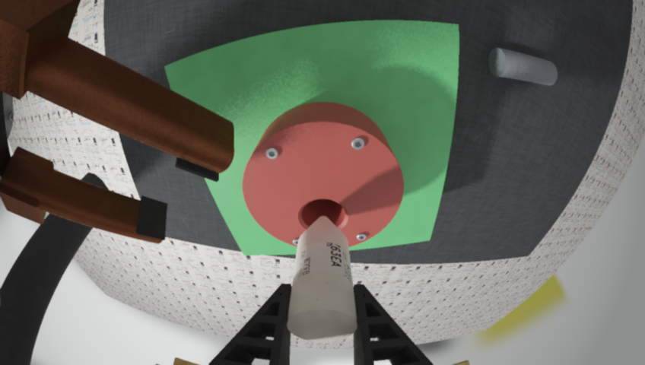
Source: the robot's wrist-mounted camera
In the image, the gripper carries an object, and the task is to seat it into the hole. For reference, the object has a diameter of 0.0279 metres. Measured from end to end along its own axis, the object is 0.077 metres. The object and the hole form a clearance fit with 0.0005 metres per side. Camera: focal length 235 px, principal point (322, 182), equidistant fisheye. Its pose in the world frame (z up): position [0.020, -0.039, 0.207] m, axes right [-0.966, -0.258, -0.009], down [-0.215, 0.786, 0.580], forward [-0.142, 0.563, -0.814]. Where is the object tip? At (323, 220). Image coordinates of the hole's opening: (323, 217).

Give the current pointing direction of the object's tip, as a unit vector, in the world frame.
[-0.04, 0.17, -0.98]

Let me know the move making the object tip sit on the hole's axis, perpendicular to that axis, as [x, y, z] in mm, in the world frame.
[0.1, -0.1, 0.0]

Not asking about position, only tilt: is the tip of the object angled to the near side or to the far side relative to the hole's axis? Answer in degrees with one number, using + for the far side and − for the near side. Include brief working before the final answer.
If it were straight, the object would be seen about 45° from end-on
It's seen about 35° from end-on
Its rear end leans 45 - 35 = 10° to the near side, so its tip points to the far side
Answer: +10

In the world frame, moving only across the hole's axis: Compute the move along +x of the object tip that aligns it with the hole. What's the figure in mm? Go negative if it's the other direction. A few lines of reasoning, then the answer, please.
Move right ≈ 0.0 mm, along [-0.97, -0.25, 0.00]
Move to the far side ≈ -0.1 mm, along [-0.25, 0.97, 0.00]
x: 0.0 × -0.97 + -0.1 × -0.25 = 0.0 mm
Answer: 0.0

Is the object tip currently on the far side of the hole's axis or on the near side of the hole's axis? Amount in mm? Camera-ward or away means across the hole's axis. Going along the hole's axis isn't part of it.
far side, 0.1 mm

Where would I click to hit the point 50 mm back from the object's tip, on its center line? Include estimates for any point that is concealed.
(322, 279)

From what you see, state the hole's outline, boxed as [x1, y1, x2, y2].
[301, 200, 345, 232]

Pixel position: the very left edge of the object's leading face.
(317, 220)

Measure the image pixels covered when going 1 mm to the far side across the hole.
1.1

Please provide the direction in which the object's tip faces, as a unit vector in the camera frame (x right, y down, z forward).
[0.01, -0.43, 0.90]

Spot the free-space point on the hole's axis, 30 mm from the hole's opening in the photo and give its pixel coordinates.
(322, 254)

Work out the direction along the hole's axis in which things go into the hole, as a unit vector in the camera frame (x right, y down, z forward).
[0.01, -0.58, 0.81]

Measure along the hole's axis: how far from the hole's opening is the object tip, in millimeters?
2.4 mm

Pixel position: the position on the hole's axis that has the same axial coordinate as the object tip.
(323, 220)

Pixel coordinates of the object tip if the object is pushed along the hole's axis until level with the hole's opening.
(323, 217)

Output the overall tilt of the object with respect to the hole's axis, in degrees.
10°
